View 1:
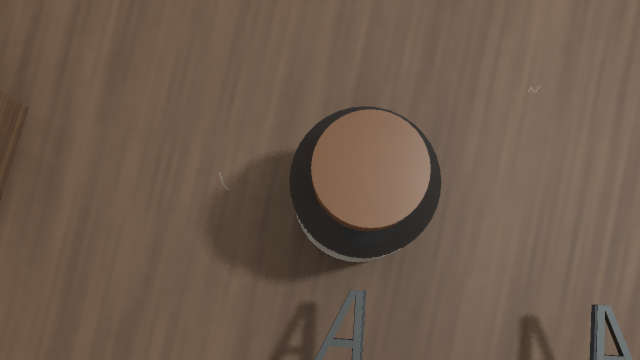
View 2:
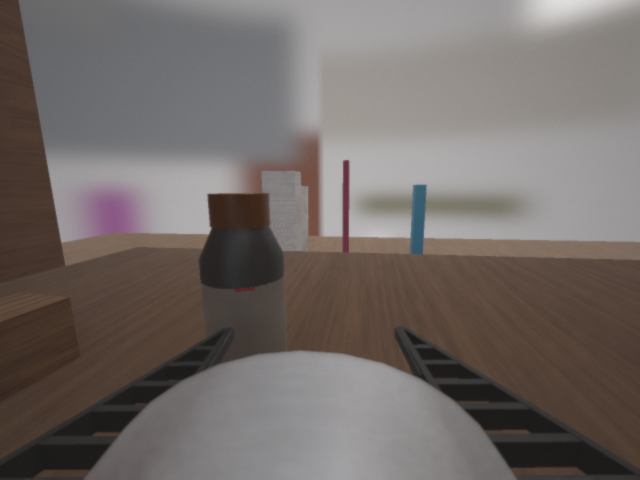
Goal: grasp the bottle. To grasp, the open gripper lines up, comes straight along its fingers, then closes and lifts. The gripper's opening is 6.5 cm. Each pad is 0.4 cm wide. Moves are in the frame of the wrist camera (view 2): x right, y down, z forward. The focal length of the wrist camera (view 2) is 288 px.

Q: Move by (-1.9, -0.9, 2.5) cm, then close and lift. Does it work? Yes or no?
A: No

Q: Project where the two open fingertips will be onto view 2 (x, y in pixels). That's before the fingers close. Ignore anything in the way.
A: (211, 298) and (343, 298)

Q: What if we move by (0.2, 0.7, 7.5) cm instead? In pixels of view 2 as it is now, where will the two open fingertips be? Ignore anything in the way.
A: (270, 306) and (367, 305)

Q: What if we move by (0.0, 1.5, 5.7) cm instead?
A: (262, 327) and (370, 326)

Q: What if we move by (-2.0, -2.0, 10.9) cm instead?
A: (250, 262) and (333, 261)

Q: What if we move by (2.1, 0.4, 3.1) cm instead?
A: (293, 320) and (420, 319)
